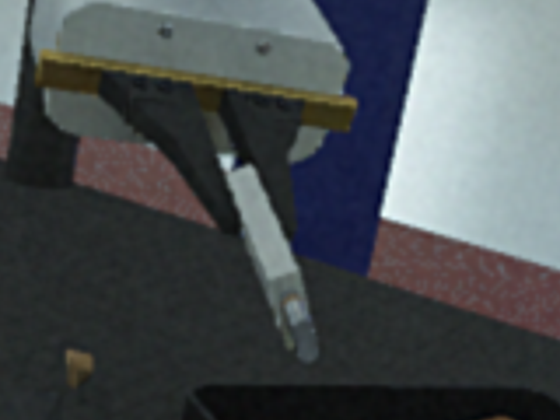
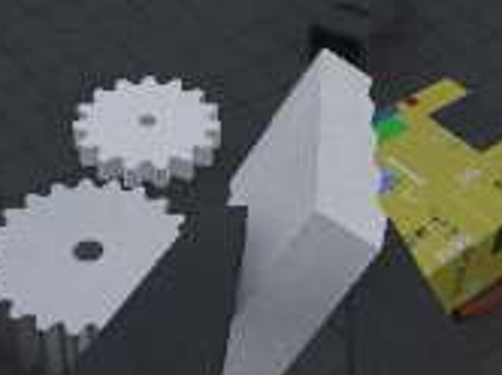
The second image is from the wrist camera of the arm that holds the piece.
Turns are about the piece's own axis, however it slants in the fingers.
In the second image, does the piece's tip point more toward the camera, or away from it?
Away
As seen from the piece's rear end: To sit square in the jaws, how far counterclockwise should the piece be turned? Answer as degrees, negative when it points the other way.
+29
